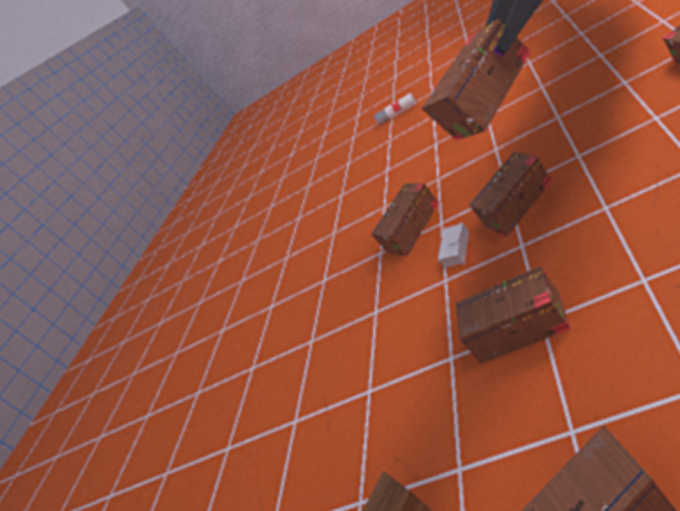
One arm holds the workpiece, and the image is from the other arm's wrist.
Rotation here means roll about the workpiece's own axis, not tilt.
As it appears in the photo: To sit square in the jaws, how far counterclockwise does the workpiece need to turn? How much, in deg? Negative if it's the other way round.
15
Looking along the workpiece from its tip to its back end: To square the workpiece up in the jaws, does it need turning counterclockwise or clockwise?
Counterclockwise
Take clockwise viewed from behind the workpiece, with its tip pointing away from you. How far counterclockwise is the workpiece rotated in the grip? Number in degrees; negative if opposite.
15
